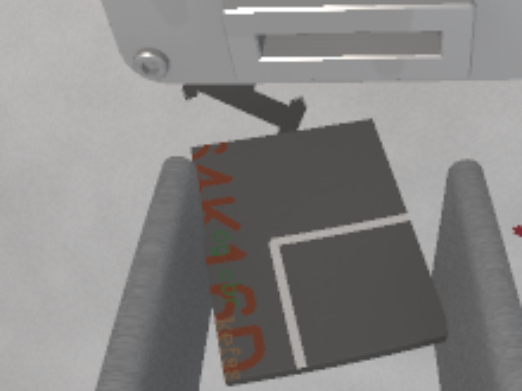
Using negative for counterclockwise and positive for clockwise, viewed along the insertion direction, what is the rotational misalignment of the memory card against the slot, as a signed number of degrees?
+5°
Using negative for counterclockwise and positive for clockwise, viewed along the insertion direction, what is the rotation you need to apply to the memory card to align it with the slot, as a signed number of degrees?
-5°
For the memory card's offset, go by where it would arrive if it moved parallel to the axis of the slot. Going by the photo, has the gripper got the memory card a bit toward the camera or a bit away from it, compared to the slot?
A bit away from the camera, 3.0 mm.
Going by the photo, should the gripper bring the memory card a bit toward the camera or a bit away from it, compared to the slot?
A bit toward the camera, 3.0 mm.
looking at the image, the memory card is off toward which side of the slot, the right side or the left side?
the left side
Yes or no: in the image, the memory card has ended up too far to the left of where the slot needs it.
Yes
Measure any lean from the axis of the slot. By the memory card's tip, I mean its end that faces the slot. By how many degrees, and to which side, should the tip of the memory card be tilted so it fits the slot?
17° to the right
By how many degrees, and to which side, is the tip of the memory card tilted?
17° to the left
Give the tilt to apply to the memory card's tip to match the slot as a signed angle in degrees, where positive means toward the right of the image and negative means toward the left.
+17°
